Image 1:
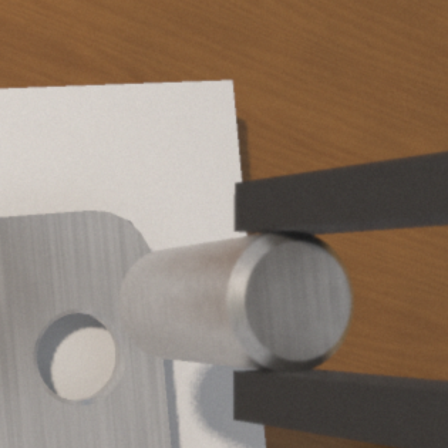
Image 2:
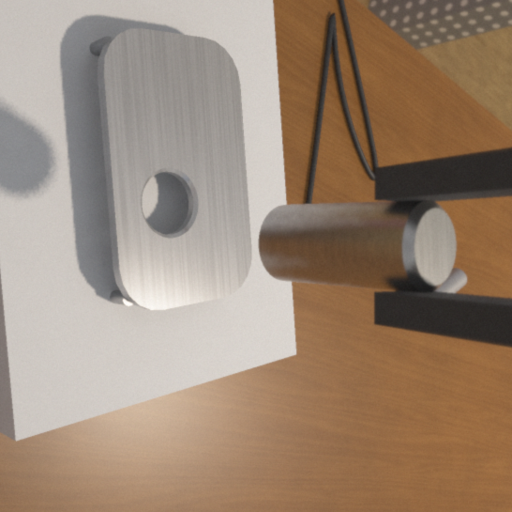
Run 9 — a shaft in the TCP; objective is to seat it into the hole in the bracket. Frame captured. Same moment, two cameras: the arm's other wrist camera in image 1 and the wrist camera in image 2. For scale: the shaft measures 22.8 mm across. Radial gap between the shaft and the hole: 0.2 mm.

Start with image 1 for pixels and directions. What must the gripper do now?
Move the shaft 14.2 mm toward the bottom of the picture and 1.7 mm further from the camera. Then push it straight in.
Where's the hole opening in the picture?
[80, 357]
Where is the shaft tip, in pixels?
[166, 304]
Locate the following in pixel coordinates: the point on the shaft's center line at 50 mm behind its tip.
[289, 301]
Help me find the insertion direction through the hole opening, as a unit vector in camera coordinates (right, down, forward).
[-0.29, 0.02, 0.96]
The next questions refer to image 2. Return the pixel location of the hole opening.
[170, 202]
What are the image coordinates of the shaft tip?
[281, 242]
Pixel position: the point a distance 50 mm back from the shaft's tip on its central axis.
[426, 246]
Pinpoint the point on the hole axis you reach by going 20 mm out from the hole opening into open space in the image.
[204, 200]
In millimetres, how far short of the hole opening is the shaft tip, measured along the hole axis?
56.9 mm
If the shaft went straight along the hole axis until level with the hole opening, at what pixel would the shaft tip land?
[170, 242]
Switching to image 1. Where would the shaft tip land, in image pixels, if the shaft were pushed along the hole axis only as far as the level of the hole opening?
[79, 302]
